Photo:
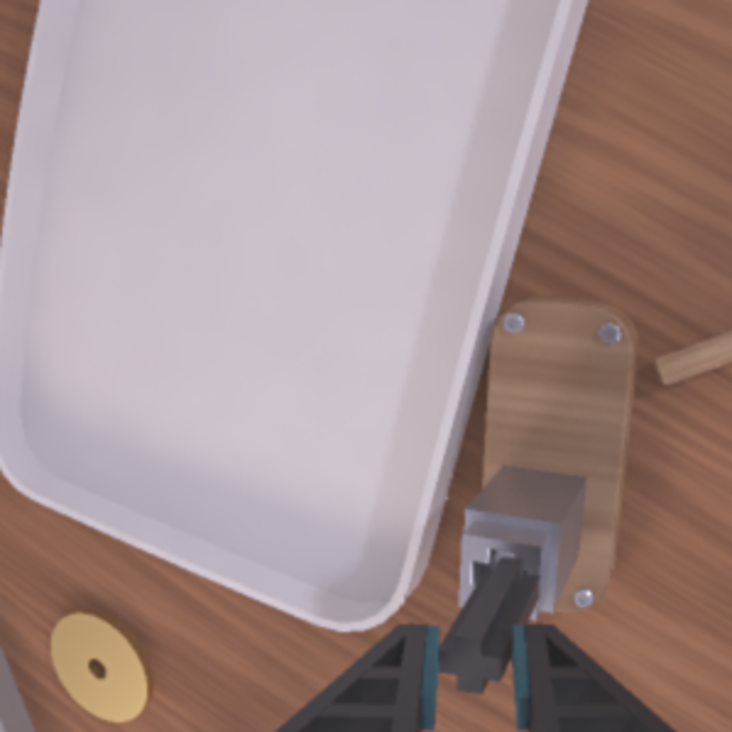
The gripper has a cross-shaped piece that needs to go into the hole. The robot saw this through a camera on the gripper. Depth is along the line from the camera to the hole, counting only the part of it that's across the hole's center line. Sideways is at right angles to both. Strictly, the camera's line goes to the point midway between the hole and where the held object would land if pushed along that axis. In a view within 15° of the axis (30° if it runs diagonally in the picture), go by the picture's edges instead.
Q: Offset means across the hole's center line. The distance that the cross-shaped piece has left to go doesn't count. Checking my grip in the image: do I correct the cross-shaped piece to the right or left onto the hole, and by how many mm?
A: Left, 3 mm
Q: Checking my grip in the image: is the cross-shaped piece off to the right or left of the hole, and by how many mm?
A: Right, 3 mm
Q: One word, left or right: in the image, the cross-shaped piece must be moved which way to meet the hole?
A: left
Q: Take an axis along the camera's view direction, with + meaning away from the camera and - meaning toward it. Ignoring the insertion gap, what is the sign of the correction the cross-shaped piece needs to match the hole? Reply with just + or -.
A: +
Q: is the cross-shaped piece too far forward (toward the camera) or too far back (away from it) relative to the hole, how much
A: too far forward, 3 mm
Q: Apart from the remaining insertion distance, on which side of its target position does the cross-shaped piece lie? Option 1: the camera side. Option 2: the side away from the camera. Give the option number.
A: 1
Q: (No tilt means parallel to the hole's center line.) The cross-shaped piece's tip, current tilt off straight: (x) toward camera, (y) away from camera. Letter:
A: x
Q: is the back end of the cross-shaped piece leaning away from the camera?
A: yes
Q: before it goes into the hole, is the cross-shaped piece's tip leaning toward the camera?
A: yes
